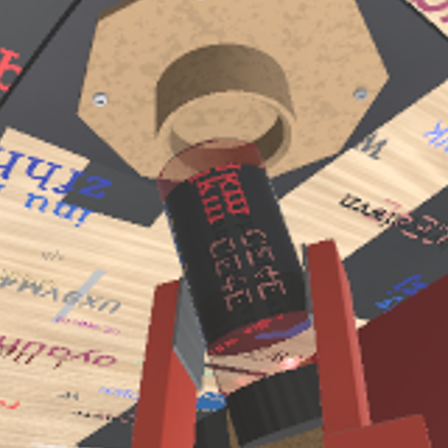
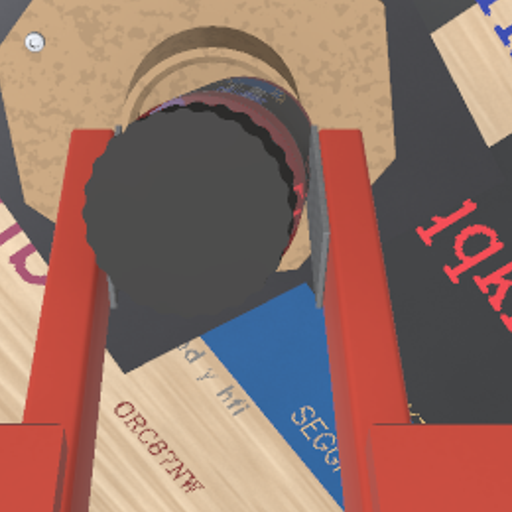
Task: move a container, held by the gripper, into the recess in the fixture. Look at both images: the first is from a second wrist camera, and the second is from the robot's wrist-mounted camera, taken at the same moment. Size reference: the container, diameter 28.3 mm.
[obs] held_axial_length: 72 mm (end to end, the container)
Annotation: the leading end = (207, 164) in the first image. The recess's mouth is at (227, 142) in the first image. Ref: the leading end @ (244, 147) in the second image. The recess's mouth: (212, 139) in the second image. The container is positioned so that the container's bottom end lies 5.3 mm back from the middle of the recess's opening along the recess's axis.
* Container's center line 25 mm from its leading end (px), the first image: (234, 248)
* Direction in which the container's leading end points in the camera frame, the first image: [-0.30, -0.90, 0.31]
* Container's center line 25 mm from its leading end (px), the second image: (229, 164)
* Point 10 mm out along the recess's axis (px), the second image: (212, 156)
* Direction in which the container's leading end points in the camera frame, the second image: [0.13, -0.13, 0.98]
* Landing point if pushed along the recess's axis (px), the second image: (244, 138)
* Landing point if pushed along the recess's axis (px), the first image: (205, 149)
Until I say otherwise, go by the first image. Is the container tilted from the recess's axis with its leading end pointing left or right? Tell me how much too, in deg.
11° left
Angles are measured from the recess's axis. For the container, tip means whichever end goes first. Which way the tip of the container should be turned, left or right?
It should be turned to the right.
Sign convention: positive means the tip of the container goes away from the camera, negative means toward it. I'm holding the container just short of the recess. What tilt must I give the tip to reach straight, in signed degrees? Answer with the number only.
11
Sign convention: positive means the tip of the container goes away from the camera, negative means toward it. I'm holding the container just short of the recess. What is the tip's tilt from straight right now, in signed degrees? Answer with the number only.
-11
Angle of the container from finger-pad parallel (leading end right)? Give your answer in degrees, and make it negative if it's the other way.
-7
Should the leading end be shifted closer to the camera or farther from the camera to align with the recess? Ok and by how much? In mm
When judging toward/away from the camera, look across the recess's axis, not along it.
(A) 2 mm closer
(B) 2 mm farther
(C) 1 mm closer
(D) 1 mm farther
A
